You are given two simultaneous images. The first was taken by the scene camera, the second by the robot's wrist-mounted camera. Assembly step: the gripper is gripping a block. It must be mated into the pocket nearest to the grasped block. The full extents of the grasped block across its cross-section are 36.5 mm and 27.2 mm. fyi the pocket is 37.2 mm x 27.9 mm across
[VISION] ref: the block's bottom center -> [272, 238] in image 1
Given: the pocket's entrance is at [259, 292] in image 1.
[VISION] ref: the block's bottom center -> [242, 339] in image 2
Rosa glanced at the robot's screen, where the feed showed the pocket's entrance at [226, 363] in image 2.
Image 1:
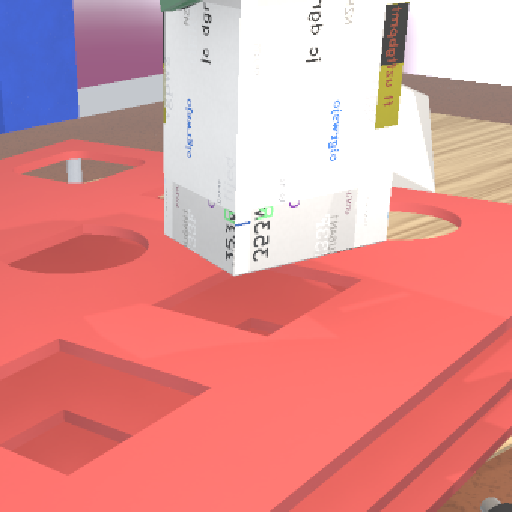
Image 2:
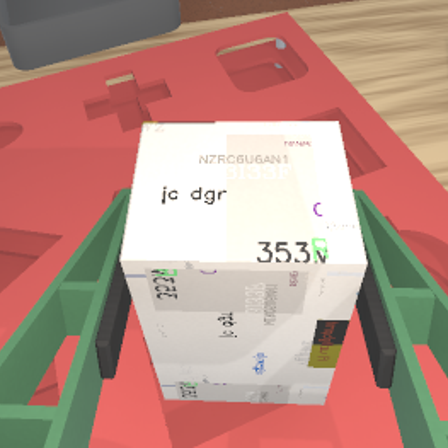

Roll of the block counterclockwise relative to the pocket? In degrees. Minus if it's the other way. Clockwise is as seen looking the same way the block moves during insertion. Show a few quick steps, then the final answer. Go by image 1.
Across its bottom, its midline runs from [197, 255] to [343, 223]
Matched to the pocket, that would run from [221, 265] to [318, 215]
So it's rolled about 23° clockwise
So: -23

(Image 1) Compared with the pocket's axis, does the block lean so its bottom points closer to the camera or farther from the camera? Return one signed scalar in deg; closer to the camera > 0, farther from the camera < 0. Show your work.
Bottom at [272, 238]
30 mm back along its center line: [279, 93]
If it were straight, that would be at [276, 92]
The difference has a component of 0.9 px closer to the camera
At about 0.95 px/mm, that's 0.9 / 0.95 = 0.9 mm
Its upper end leans asin(0.9 / 30) = 2° that way, so its bottom points farther from the camera
So: -2

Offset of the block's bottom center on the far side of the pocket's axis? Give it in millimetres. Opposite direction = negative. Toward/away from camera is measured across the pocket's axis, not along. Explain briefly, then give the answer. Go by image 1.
Image 1: bottom at [272, 238], pocket at [259, 292]
Image 2: bottom at [242, 339], pocket at [226, 363]
Let g be the gap along the axis, d the offset away from image 1's camera, and s the offset to the right in image 1
s ≈ 2.5 mm
In image 1 it looks 11.1 mm out along the axis: 0.93 g + 0.36 d = 11.1
In image 2 it looks 4.4 mm across the axis (right is positive): 0.62 d + 0.78 s = 4.4
Solving: g = 10.4 mm, d = 4.0 mm
So: +4.0

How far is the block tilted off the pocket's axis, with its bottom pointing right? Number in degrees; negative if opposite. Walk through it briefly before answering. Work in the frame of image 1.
Bottom at [272, 238]
30 mm back along its center line: [279, 93]
If it were straight, that would be at [276, 92]
The difference has a component of 2.6 px right
At about 5.21 px/mm, that's 2.6 / 5.21 = 0.5 mm
Its upper end leans asin(0.5 / 30) = 1° that way, so its bottom points left
So: -1
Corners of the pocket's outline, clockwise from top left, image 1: [151, 305], [252, 255], [363, 279], [267, 336]
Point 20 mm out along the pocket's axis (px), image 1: [261, 199]
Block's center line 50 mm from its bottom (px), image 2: [241, 234]
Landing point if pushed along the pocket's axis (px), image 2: [242, 356]
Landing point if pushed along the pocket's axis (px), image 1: [271, 285]

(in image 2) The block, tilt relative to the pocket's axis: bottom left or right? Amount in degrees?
0°

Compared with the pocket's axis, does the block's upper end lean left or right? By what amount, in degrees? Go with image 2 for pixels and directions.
0°
